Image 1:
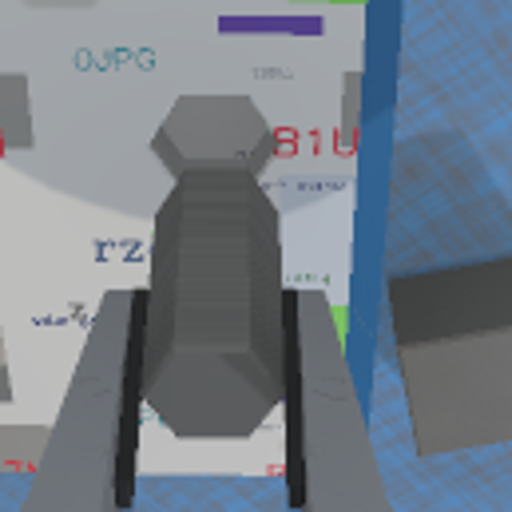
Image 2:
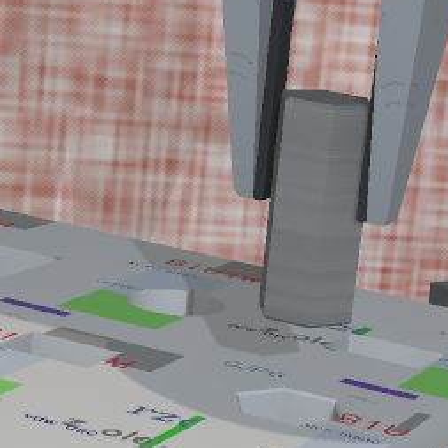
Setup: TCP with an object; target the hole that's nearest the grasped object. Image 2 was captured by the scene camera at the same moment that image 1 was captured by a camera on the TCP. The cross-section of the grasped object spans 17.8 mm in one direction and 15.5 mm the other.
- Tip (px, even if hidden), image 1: (217, 211)
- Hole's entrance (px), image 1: (213, 145)
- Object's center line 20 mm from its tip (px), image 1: (215, 299)
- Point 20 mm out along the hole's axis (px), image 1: (210, 221)
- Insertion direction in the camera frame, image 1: [0.00, -0.62, 0.79]
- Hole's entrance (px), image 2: (289, 405)
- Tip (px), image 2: (304, 315)
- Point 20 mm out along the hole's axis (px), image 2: (301, 298)
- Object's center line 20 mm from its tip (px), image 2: (316, 203)
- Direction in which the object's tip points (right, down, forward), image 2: [-0.13, 0.95, 0.29]
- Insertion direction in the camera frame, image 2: [-0.12, 0.95, 0.29]
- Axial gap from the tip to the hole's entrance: 0.017 m
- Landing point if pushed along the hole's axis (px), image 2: (293, 407)
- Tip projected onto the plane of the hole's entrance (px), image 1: (219, 147)
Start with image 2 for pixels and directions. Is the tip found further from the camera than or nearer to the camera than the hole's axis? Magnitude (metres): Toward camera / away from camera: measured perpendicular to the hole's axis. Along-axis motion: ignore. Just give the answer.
Nearer, 0.001 m
